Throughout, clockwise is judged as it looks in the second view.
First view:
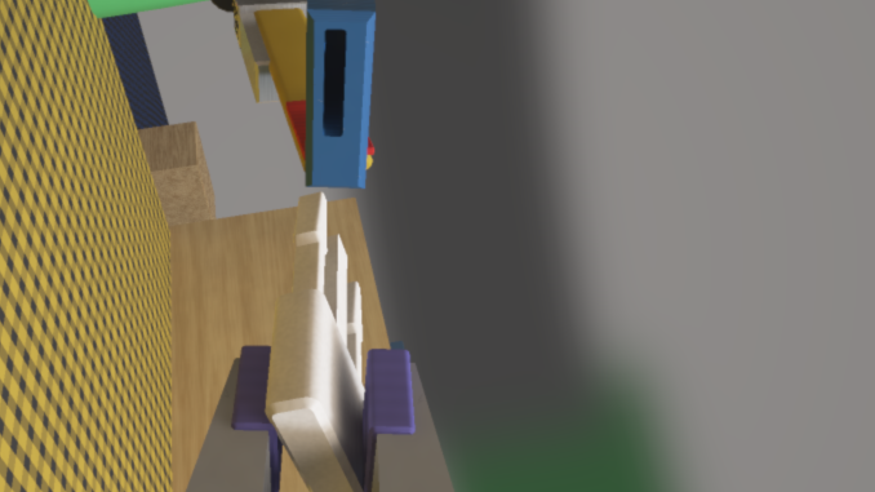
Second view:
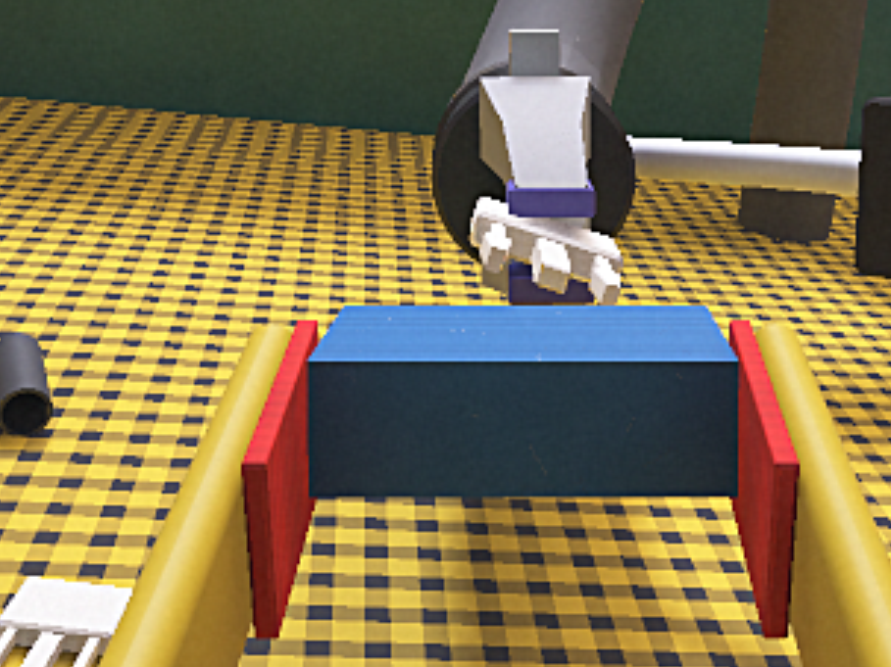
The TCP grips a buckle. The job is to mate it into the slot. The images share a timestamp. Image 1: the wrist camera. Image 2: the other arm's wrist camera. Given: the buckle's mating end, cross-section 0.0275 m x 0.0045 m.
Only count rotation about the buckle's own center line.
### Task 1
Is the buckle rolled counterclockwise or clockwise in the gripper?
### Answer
Clockwise

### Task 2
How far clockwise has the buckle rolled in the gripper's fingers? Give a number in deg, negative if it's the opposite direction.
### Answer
18.3
